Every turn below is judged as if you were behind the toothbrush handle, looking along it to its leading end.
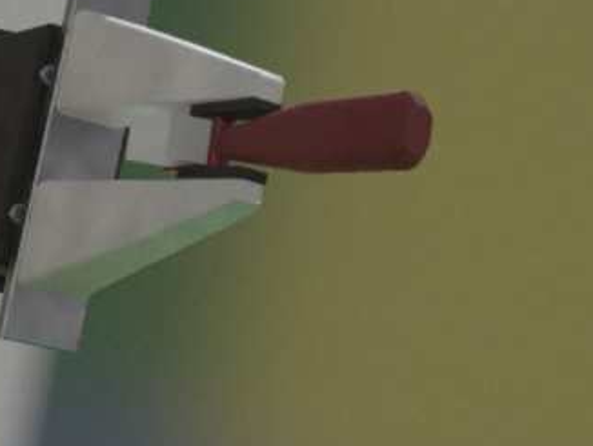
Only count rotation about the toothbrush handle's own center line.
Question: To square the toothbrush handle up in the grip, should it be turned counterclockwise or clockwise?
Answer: Counterclockwise
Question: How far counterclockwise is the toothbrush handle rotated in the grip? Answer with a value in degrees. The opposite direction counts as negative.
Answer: -4
